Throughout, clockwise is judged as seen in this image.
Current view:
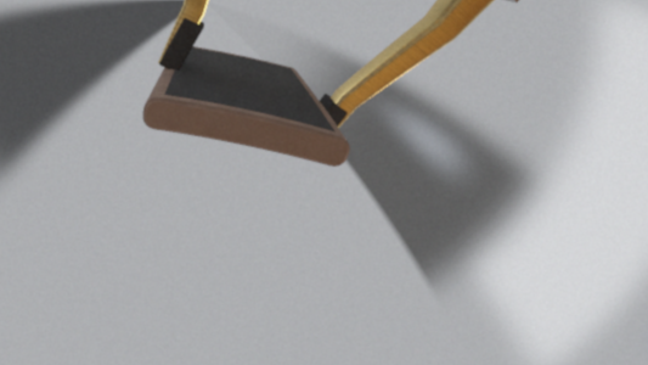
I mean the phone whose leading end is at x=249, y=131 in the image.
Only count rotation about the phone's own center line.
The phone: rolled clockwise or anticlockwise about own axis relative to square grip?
anticlockwise

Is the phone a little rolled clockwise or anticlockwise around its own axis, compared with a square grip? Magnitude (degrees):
anticlockwise, 18°
